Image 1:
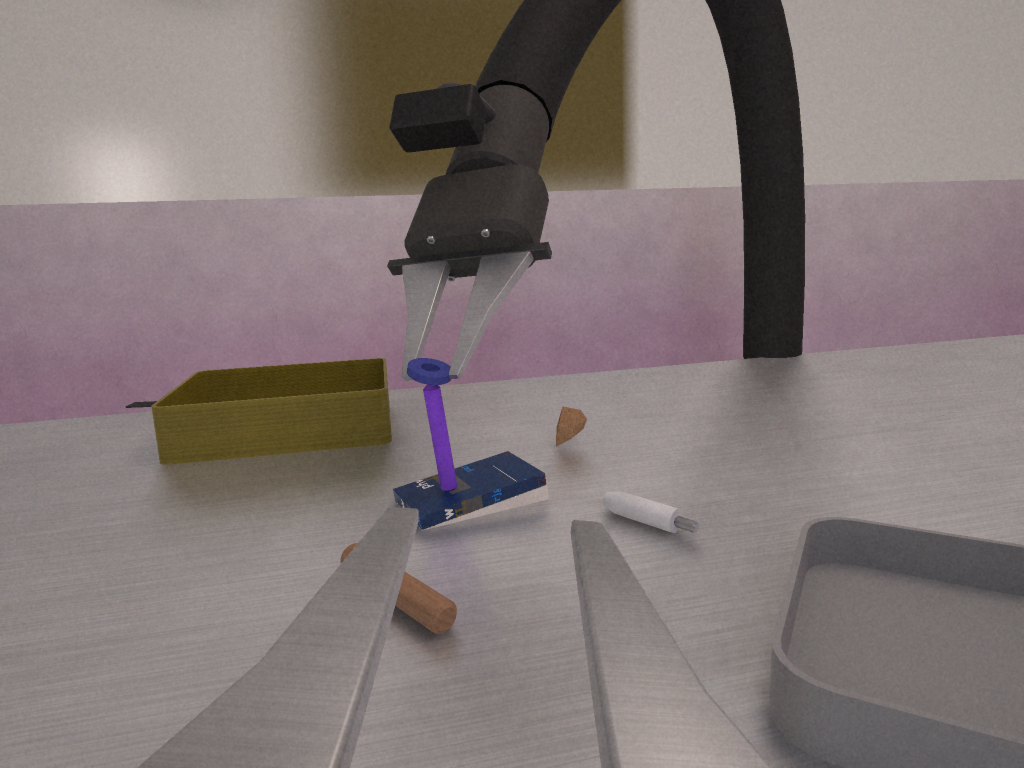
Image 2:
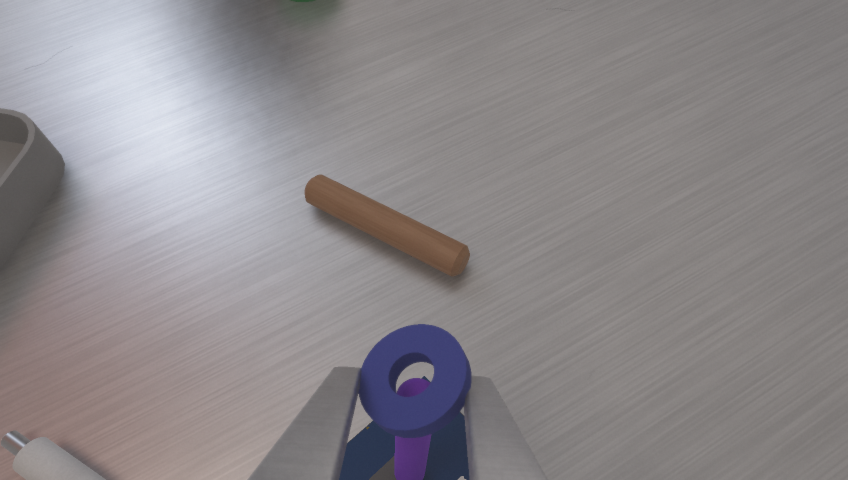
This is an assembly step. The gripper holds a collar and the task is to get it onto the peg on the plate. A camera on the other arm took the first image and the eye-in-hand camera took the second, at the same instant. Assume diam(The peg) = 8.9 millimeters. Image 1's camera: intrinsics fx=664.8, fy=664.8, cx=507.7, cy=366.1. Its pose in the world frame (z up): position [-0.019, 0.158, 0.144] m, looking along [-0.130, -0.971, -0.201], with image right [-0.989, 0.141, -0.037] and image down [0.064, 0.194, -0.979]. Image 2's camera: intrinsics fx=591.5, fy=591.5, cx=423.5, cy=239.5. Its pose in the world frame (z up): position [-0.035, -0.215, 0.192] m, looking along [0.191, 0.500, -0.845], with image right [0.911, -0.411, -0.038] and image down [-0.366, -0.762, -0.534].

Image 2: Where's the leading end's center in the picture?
(417, 383)
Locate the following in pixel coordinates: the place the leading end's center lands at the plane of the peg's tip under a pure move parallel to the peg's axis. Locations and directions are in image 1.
(430, 385)
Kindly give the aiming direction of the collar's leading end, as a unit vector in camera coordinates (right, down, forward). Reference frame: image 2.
[0.31, 0.61, 0.73]
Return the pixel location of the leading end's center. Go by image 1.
(429, 375)
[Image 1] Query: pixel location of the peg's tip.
(431, 385)
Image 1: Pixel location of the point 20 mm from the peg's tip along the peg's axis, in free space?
(424, 347)
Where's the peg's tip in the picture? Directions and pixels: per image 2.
(416, 394)
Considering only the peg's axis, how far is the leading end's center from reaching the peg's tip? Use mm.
5.5 mm
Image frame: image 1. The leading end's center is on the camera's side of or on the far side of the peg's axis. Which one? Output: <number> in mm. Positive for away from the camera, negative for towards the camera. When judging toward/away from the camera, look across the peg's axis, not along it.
-0.1
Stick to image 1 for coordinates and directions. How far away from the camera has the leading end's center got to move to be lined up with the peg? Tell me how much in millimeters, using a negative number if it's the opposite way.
0.1
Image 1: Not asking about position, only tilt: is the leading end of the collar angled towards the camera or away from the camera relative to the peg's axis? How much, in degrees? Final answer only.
Away, 12 degrees
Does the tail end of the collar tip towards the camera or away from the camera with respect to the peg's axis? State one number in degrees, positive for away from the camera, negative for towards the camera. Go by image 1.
-12
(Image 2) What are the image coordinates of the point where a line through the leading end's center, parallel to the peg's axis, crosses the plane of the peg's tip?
(417, 393)
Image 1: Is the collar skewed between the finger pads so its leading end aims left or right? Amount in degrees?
Unclear from this view: probably between 25 degrees left and 5 degrees right. I'd look again from closer, or from another side.
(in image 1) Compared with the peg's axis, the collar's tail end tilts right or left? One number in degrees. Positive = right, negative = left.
18
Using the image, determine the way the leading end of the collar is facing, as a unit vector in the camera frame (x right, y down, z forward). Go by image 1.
[-0.20, 0.90, 0.38]
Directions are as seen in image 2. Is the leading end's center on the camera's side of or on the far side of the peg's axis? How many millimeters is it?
Far side, 0.1 mm
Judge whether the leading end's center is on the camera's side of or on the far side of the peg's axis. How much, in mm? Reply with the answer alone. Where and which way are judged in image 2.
Far side, 0.1 mm
